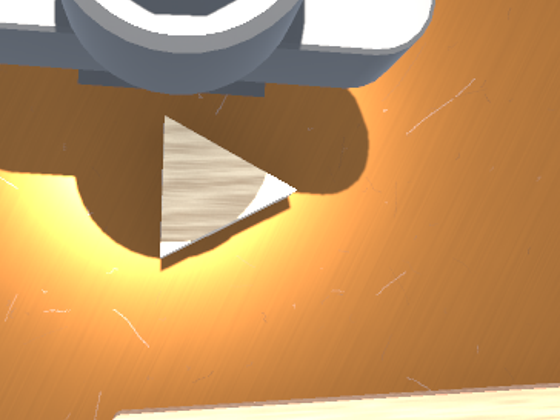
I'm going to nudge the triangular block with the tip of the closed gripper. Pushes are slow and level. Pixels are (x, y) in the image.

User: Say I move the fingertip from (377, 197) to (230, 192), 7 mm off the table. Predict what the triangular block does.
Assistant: It slides along with almost no turn.

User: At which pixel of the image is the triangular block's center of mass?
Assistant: (205, 190)
